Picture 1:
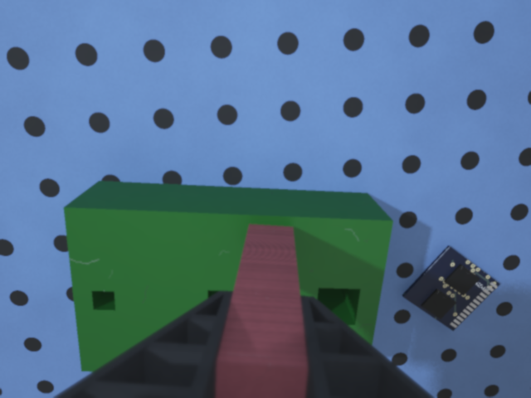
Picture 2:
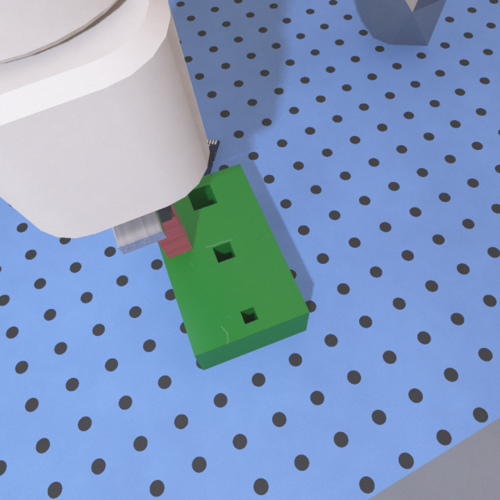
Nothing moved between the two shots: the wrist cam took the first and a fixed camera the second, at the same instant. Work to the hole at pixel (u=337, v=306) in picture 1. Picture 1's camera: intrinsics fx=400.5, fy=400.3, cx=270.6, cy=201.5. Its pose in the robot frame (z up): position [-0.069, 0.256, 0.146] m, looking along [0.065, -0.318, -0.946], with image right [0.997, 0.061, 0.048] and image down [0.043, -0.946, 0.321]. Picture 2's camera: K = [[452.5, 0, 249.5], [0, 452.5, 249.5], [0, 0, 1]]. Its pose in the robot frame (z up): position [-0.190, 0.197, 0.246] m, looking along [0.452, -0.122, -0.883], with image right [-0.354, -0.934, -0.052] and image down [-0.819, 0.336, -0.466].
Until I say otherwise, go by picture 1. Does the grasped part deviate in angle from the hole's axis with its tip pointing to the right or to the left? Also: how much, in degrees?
3° right
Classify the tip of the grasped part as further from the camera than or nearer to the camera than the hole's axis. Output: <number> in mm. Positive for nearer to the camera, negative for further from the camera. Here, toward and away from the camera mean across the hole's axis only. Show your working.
Picture 1: tip at (269, 245), hole at (337, 306)
Picture 2: tip at (176, 243), hole at (202, 197)
Let g be the gap along the axis, d the offset away from picture 1's camera, and s the offset to the right in picture 1
s ≈ -16.4 mm
In picture 1 it looks -23.9 mm out along the axis: 0.58 g + 0.81 d + 0.08 s = -23.9
In picture 2 it looks -19.5 mm across the axis (right is positive): 0.92 d - 0.4 s = -19.5
Solving: g = 0.6 mm, d = -28.3 mm
=> +28.3
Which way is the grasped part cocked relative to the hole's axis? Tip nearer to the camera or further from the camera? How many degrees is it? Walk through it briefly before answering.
Tip at (269, 245)
50 mm back along its center line: (263, 338)
If it were straight, that would be at (281, 353)
The difference has a component of 17.4 px nearer to the camera
At about 4.25 px/mm, that's 17.4 / 4.25 = 4.1 mm
Its tail end leans asin(4.1 / 50) = 5° that way, so its tip points further from the camera
=> 5° further
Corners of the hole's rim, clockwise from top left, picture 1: (318, 287), (360, 289), (355, 325), (314, 324)
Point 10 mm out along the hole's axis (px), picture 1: (343, 324)
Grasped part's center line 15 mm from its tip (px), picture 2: (170, 231)
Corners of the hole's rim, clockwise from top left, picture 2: (186, 191), (209, 184), (217, 202), (194, 210)
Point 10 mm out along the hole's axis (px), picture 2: (199, 187)
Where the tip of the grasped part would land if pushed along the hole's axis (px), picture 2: (177, 244)
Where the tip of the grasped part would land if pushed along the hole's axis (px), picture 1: (269, 244)
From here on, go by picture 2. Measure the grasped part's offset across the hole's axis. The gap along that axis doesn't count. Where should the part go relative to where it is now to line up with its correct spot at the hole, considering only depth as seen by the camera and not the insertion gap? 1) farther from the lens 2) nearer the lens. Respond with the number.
1
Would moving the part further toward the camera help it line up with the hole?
No
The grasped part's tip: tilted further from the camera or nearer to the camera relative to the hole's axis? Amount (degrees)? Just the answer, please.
4° further
